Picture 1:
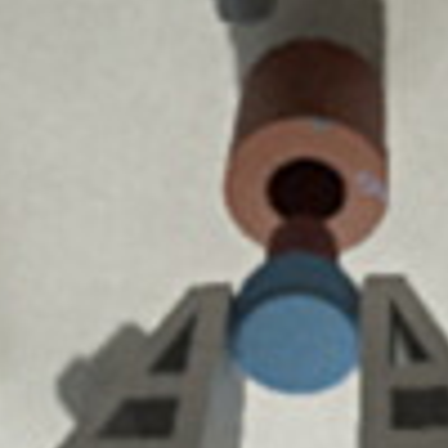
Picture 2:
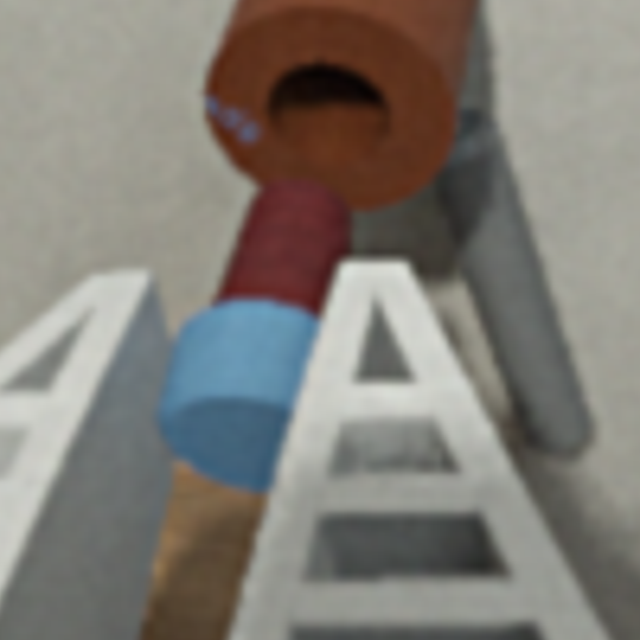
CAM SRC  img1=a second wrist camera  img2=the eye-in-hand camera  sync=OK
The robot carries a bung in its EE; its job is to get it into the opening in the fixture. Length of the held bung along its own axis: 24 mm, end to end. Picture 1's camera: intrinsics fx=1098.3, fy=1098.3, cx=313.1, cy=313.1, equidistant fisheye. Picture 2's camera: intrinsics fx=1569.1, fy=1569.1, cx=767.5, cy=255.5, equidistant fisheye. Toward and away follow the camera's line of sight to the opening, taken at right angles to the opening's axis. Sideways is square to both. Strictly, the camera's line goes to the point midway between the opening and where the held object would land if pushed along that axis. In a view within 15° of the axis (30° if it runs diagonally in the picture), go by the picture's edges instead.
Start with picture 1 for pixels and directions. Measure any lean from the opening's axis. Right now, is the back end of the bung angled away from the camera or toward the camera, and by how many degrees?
Toward the camera, 7 degrees
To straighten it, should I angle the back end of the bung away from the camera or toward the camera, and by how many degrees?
Away from the camera, 7 degrees
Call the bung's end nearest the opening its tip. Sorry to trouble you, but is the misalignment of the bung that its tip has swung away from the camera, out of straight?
Yes
